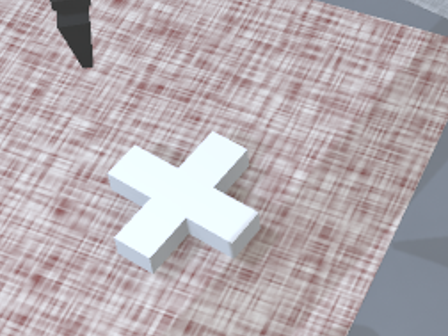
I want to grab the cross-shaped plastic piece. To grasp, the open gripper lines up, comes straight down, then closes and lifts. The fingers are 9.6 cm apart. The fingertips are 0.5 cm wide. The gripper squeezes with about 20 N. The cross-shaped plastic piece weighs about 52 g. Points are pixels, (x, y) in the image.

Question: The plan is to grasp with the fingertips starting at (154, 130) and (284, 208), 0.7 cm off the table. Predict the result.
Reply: It's held firmly, and lifts cleanly.
